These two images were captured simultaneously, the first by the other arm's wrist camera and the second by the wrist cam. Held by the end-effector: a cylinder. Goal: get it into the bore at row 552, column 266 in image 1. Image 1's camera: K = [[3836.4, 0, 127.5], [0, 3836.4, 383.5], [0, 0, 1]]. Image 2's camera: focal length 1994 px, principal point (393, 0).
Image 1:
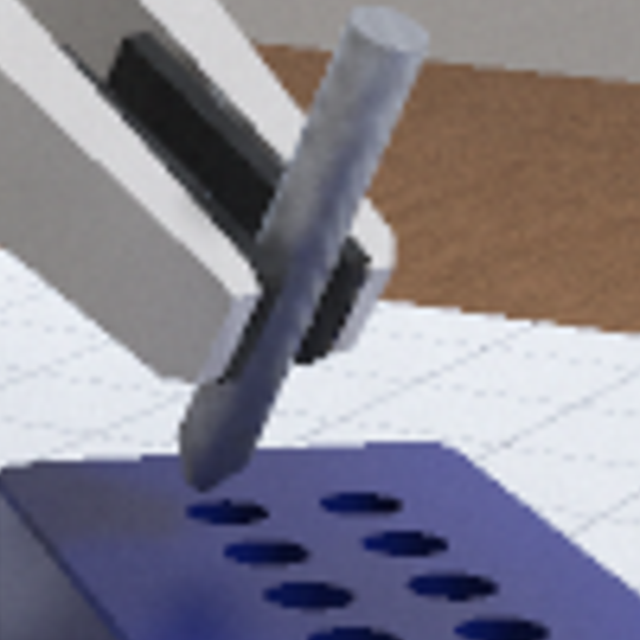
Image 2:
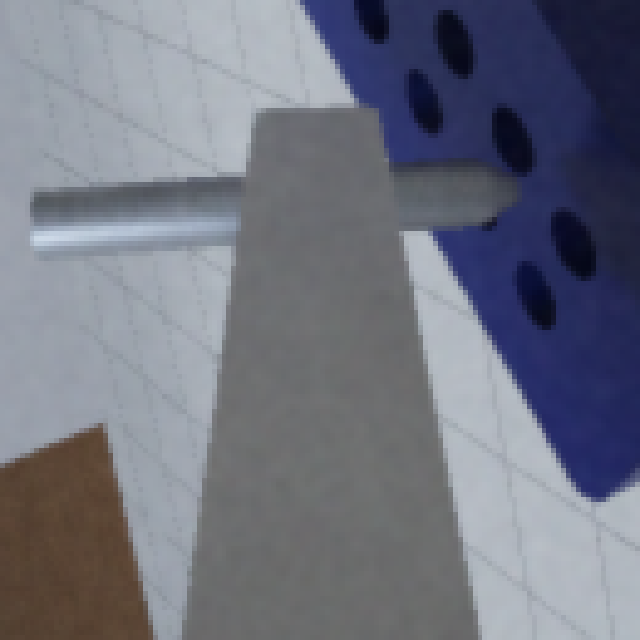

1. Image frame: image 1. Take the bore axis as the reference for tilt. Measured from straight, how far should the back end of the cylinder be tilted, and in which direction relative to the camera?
19°, away from the camera
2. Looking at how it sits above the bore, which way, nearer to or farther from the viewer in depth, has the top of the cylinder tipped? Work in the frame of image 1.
Toward the viewer
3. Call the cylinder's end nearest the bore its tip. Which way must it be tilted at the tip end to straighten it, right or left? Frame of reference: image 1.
right
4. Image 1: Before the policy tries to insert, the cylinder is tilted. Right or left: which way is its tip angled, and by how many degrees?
Left, 18 degrees
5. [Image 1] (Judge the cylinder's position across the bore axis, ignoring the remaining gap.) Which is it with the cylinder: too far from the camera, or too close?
Too far from the camera, 4 mm.
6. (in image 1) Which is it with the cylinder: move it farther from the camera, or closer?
Move it closer to the camera, 4 mm.
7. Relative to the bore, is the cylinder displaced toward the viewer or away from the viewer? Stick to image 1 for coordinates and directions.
Away from the viewer
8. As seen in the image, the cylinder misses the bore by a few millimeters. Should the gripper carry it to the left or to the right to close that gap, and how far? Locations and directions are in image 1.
To the right, 4 mm
